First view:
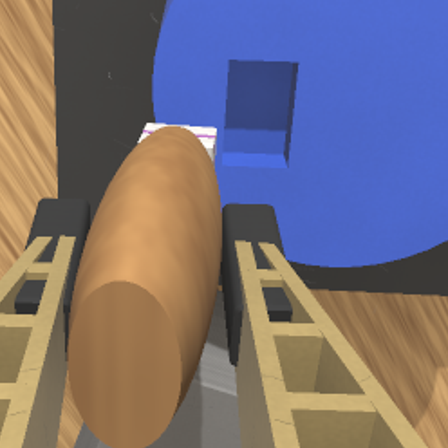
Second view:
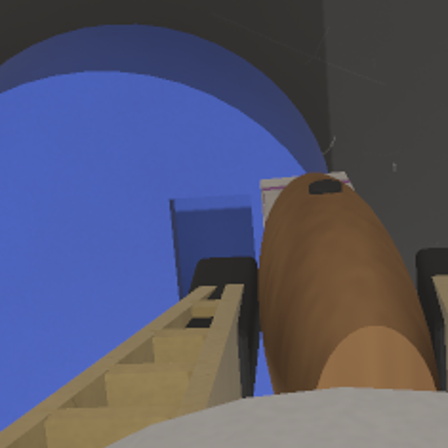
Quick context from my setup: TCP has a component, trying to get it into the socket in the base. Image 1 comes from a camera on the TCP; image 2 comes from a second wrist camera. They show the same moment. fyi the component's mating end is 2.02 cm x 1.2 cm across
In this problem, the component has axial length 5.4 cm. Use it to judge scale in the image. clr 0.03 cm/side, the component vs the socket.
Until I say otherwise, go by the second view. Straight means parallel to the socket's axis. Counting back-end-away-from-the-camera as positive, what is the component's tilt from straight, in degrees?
-2 degrees
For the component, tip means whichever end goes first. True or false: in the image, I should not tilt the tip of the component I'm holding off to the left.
True
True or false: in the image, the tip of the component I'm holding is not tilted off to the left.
False
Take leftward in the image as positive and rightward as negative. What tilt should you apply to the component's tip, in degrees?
-6°
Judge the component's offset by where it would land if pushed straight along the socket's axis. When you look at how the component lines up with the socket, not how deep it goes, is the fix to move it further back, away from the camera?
Yes
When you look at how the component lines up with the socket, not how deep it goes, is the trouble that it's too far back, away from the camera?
No
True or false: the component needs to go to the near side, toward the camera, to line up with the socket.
False
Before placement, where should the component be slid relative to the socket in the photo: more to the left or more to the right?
It should be slid more to the left.
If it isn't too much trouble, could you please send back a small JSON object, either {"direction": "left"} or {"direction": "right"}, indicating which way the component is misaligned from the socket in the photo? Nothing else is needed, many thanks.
{"direction": "right"}
